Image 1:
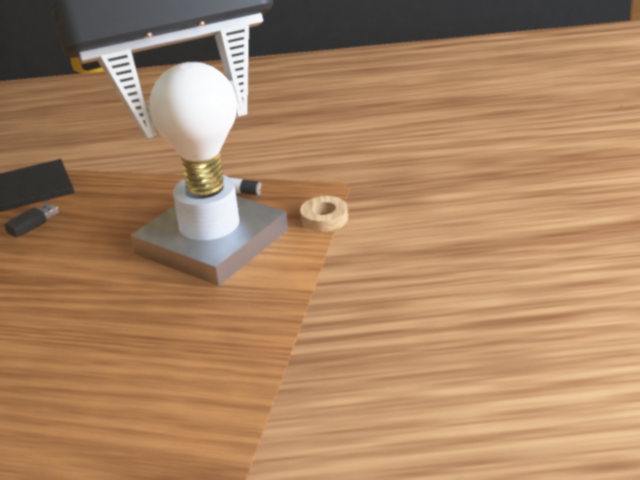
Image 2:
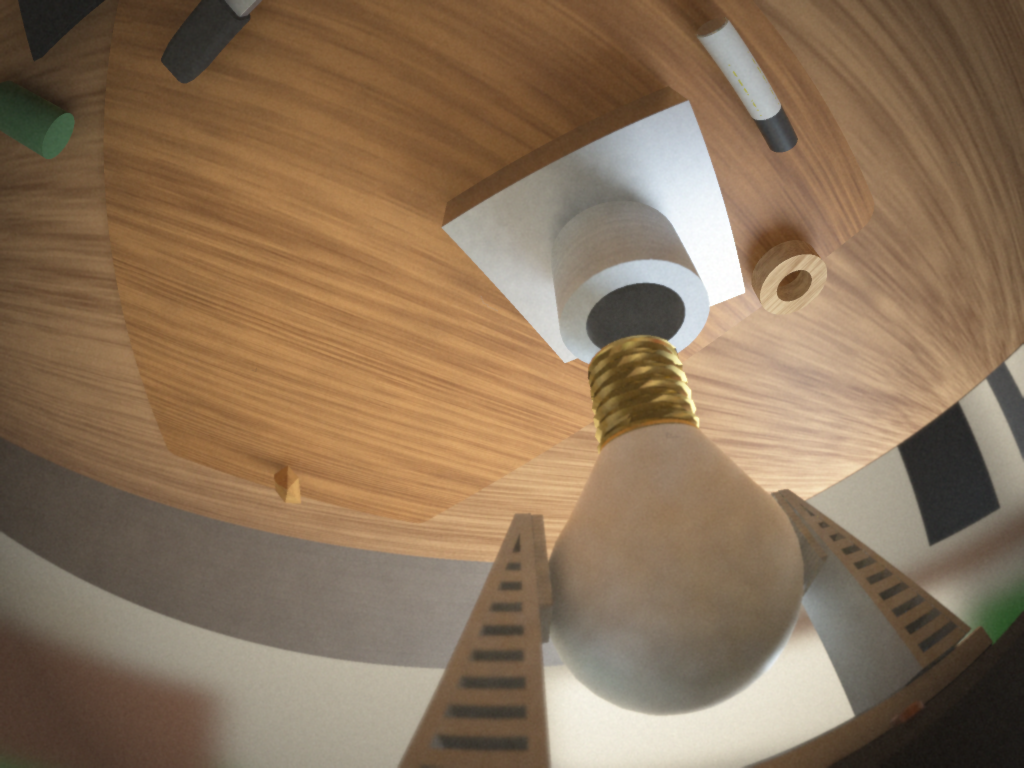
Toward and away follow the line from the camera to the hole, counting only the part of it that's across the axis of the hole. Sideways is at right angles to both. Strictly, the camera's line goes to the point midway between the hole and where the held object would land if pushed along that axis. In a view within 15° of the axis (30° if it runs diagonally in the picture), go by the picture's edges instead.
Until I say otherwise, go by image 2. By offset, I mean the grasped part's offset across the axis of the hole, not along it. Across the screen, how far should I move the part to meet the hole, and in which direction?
4.1 mm to the right

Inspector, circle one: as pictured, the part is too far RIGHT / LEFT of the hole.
Left

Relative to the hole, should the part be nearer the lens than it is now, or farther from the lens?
Nearer

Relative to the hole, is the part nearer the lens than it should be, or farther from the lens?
Farther
